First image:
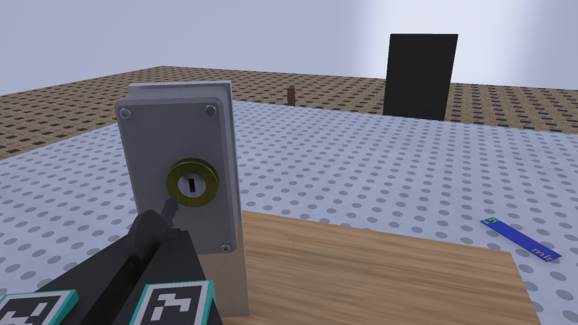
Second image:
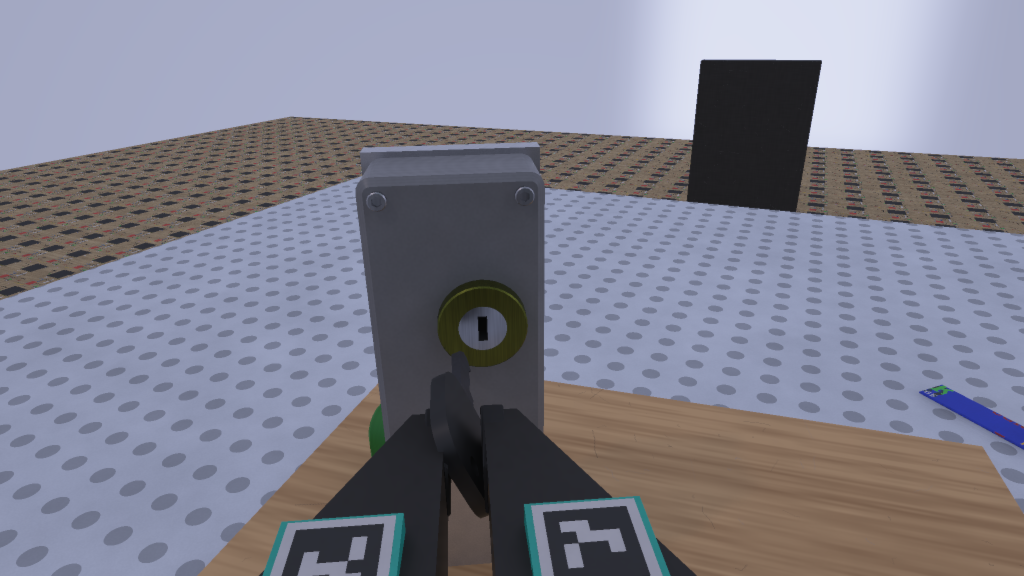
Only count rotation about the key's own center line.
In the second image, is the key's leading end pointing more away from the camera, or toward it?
Away
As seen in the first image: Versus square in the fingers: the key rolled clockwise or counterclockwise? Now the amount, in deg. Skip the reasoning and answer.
22° counterclockwise
